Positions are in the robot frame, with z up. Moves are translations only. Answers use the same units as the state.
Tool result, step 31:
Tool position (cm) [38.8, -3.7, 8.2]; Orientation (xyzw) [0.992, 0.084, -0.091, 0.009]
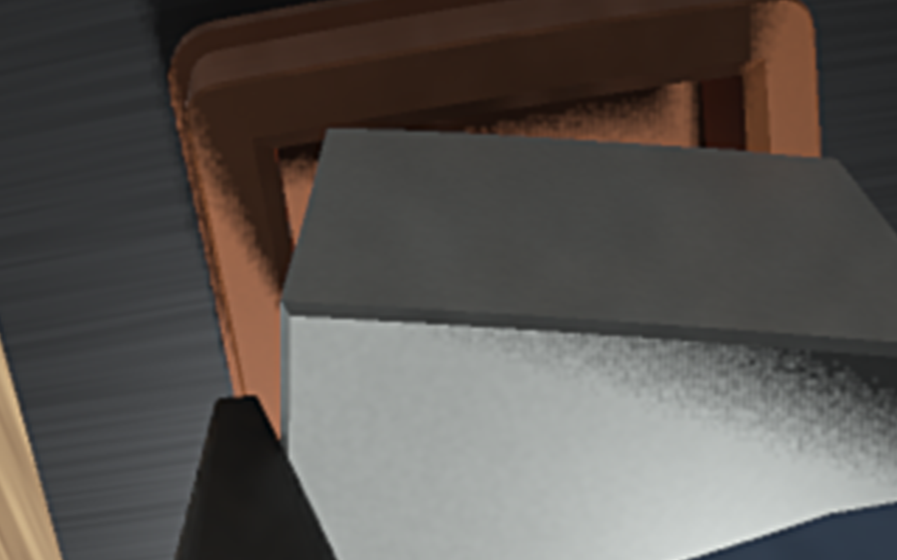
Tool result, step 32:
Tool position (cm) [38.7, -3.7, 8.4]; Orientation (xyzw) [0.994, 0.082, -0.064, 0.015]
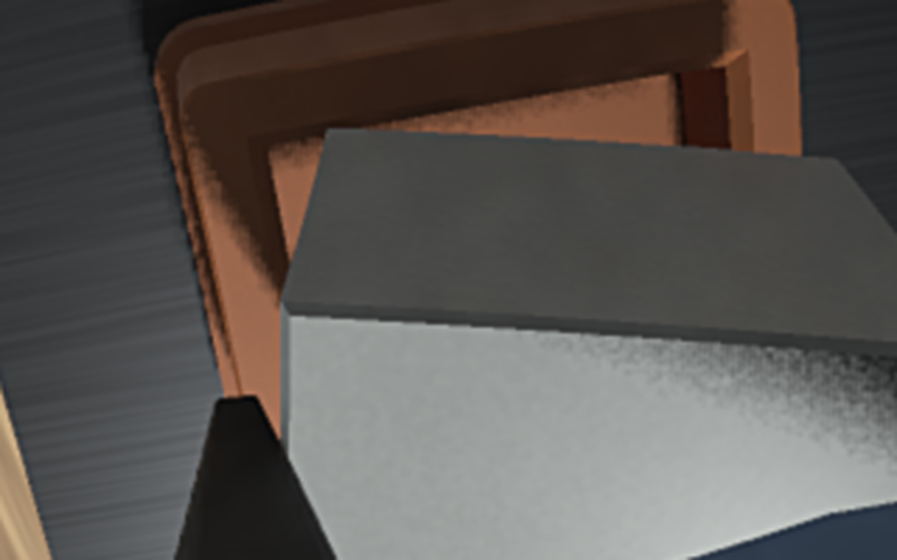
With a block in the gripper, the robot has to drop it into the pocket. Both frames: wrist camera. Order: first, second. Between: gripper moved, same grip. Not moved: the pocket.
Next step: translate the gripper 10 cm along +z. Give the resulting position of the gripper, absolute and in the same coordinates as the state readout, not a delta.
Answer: [38.7, -3.7, 18.4]
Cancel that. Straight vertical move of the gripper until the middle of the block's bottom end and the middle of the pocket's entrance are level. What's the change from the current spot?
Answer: [0.0, 0.0, -0.9]
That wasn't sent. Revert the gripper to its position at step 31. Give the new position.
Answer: [38.8, -3.7, 8.2]
